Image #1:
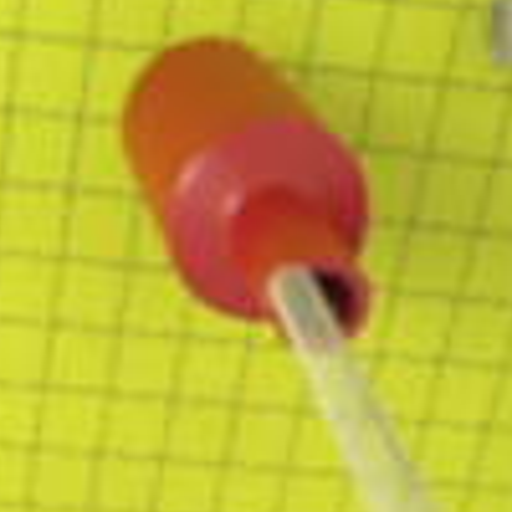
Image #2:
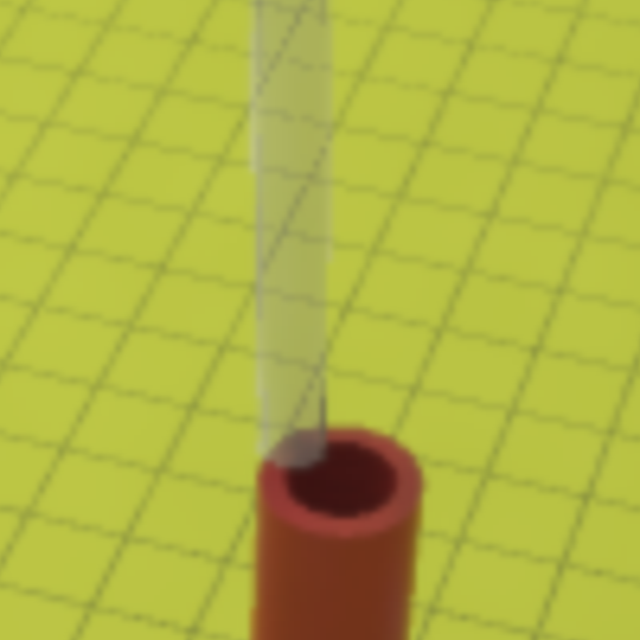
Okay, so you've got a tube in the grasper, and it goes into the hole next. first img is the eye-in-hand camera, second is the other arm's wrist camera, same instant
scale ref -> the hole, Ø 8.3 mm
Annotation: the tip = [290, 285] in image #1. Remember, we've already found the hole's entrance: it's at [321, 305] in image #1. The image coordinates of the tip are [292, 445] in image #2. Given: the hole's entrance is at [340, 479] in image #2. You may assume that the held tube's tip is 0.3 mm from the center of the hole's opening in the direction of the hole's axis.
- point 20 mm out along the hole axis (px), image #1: [361, 366]
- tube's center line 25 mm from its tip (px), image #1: [327, 359]
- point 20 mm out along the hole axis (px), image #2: [356, 255]
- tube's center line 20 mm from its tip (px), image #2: [291, 217]
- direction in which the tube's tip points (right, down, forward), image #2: [0.04, 0.70, 0.71]
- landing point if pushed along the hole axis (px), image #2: [292, 447]
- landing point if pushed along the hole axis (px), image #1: [290, 285]

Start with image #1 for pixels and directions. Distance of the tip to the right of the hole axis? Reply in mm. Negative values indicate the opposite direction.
-4.0

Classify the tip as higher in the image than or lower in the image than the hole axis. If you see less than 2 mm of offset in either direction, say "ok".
higher

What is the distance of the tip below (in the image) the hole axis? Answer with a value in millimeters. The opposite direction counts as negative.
-2.6

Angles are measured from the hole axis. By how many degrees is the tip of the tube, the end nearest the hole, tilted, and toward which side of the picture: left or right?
3° to the right
